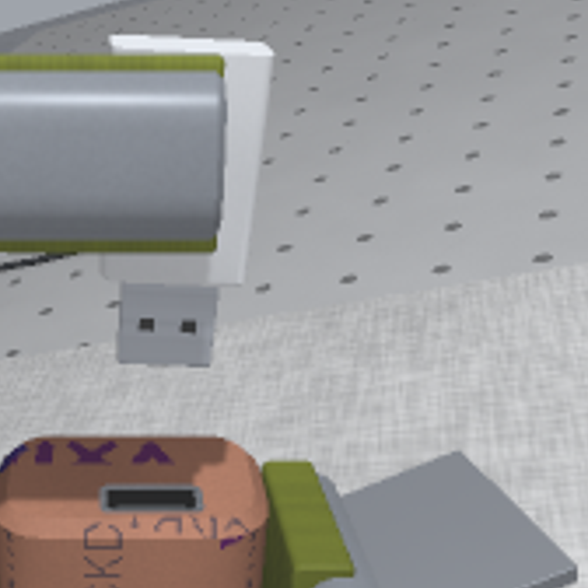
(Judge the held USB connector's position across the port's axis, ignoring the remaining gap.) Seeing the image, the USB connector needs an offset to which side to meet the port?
The left
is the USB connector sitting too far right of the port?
yes
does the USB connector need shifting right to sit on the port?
no
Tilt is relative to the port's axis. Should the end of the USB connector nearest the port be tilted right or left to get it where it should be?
right
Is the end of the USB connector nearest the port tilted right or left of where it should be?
left
